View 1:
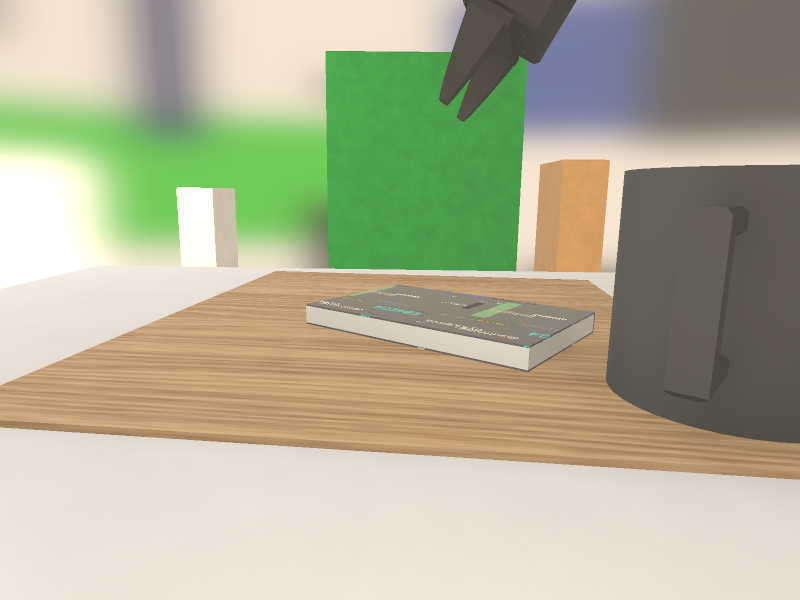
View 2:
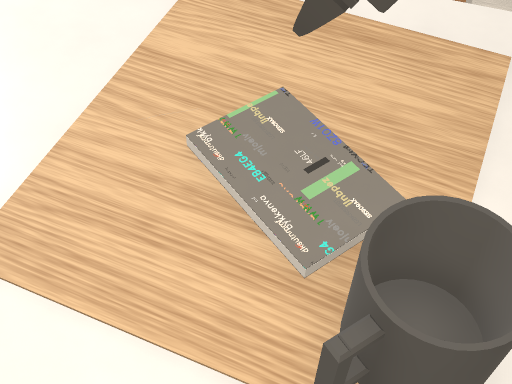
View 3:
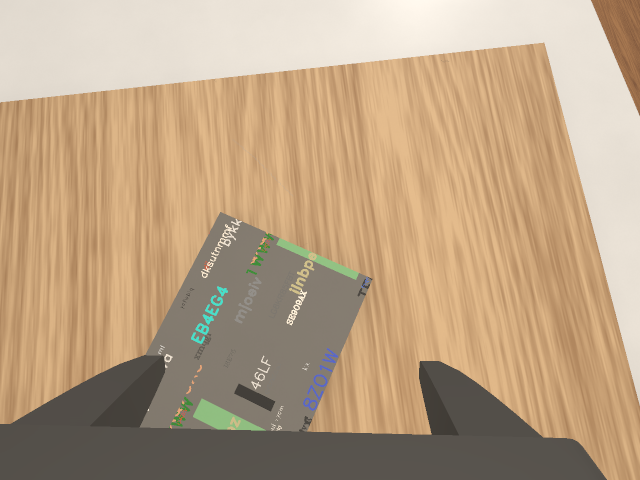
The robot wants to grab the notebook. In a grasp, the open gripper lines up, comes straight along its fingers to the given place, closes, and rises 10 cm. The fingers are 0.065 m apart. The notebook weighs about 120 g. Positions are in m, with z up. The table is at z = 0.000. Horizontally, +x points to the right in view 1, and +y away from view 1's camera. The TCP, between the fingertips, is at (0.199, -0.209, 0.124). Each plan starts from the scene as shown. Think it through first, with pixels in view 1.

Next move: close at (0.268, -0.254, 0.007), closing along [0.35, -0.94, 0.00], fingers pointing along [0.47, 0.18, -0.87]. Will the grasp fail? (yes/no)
Open fingertips: (541, 308) and (618, 334)
Their height above the table: 0.007 m
Way in: clear.
The fingers overlap it by 0.007 m from their tips.
They meet a corner or a slope.
That's too steep for friction to hold.
Answer: yes

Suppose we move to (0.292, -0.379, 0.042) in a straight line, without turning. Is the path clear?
Path of the gripper's tip: (452, 112) to (783, 307)
Height above the table: 0.124 m to 0.042 m
After 0.121 m, a finger hits the mug at (630, 170).
Answer: No.
